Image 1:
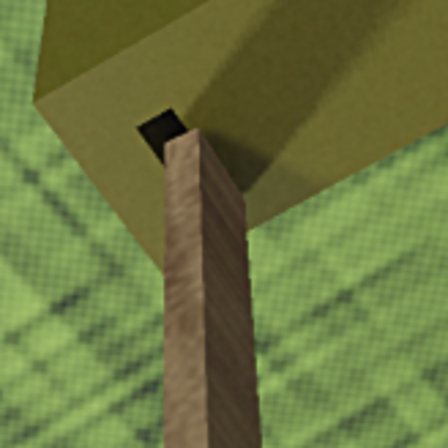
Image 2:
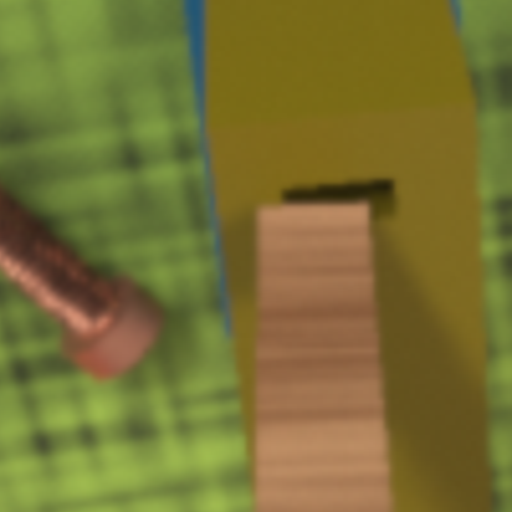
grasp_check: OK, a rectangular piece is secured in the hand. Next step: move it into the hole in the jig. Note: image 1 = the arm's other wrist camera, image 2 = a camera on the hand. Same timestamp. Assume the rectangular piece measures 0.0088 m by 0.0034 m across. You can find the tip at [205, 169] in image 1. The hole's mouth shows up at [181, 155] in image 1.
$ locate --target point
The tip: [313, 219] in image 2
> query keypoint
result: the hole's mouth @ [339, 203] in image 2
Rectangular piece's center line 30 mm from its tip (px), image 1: [212, 381]
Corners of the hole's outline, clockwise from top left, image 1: [135, 127], [171, 107], [225, 183], [190, 202]
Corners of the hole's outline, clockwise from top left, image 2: [281, 189], [394, 178], [396, 217], [285, 227]
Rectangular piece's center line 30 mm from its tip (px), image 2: [321, 453]
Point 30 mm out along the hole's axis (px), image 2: [368, 442]
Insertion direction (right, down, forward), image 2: [-0.07, -0.53, 0.85]
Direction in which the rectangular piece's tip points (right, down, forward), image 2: [-0.03, -0.51, 0.86]
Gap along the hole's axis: 0.3 mm
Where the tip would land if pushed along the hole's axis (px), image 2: [313, 217]
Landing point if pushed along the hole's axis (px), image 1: [205, 167]
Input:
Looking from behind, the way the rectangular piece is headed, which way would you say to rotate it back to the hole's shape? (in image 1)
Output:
Counterclockwise.
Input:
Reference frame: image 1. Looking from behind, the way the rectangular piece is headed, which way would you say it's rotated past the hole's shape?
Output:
Clockwise.
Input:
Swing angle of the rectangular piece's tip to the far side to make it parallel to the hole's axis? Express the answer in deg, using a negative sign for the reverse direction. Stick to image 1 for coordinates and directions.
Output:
+2
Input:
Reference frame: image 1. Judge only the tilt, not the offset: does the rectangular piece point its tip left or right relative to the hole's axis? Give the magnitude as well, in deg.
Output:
0°
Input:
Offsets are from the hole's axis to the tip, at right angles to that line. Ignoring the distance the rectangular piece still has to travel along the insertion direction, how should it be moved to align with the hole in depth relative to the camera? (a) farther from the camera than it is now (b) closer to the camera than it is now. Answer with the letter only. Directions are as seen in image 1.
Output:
b
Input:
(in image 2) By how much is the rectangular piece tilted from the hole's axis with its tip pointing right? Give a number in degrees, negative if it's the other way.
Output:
+2
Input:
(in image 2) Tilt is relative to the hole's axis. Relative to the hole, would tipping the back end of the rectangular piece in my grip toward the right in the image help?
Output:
Yes
